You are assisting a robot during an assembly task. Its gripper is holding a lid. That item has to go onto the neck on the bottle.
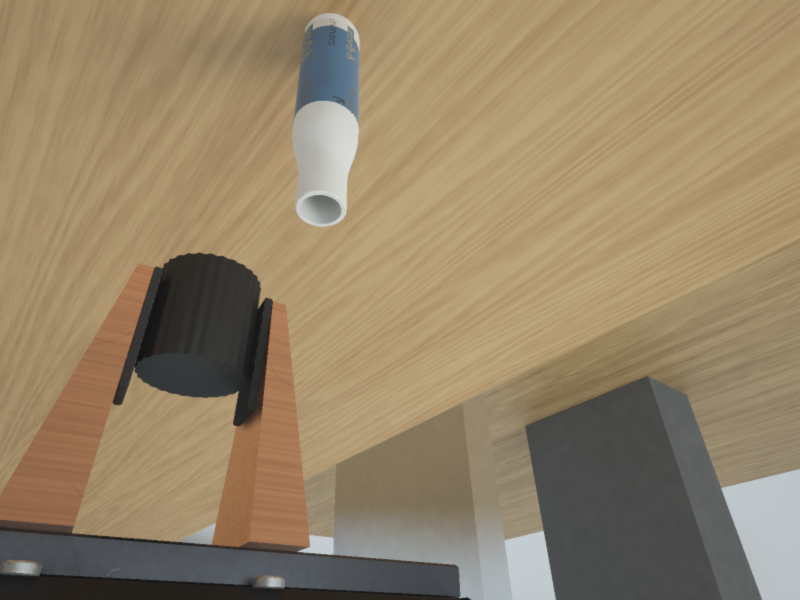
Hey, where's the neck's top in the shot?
[320, 209]
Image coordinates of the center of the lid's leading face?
[212, 282]
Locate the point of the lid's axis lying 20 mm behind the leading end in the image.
[194, 363]
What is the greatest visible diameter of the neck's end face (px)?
51 px
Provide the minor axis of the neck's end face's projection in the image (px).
35 px
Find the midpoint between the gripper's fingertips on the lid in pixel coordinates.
[210, 294]
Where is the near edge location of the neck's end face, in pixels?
[324, 191]
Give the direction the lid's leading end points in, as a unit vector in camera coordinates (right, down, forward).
[-0.02, -0.84, 0.54]
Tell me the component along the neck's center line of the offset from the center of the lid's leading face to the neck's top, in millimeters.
41.9 mm
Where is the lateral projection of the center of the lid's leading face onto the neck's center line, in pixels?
[313, 329]
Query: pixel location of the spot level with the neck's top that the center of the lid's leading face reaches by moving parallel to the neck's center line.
[237, 155]
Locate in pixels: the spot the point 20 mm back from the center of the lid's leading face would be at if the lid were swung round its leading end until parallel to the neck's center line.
[195, 362]
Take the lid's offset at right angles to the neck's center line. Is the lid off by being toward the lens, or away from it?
Toward the lens, 15.3 mm.
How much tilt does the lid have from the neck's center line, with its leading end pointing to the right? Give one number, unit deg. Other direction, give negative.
0.6
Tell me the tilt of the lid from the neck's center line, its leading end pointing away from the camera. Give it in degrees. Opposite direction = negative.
-2.0
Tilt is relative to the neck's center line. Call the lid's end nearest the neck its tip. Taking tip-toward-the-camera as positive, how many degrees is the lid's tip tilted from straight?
2.0 degrees
